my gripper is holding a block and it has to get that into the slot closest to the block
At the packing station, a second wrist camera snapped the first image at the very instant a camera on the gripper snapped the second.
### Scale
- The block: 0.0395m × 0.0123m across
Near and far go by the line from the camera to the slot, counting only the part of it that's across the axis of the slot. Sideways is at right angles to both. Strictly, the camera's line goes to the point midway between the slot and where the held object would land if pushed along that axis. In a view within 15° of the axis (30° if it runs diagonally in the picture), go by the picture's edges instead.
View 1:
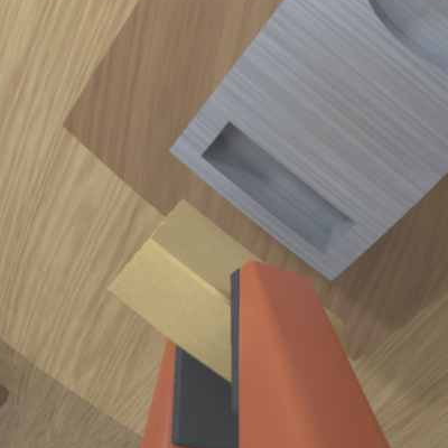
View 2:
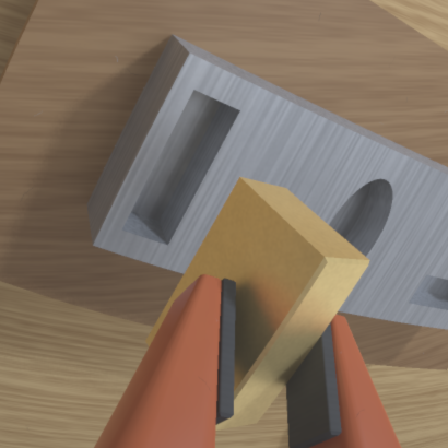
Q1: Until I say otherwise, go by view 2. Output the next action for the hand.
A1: Tilt the block's rear end 10 degrees to the left and 14 degrees toward the viewer, pivoting on its leading end. Move the block 2.8 mm to the right and 2.1 mm toward the viewer. Then slide it straight in.
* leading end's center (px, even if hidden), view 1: (244, 283)
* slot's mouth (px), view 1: (277, 190)
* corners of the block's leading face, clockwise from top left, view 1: (183, 201), (338, 319), (301, 355), (150, 241)
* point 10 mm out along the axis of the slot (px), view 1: (266, 209)
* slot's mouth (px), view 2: (179, 171)
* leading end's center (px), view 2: (212, 266)
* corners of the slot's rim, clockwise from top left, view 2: (194, 89), (240, 110), (168, 245), (121, 230)
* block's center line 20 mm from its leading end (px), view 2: (272, 337)
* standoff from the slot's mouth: 36.2 mm
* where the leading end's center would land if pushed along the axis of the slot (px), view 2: (172, 183)
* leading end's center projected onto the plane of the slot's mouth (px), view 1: (288, 199)
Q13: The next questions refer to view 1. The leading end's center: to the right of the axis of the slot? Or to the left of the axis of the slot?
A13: right
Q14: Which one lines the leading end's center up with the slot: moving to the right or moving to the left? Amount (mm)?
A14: left, 3.4 mm
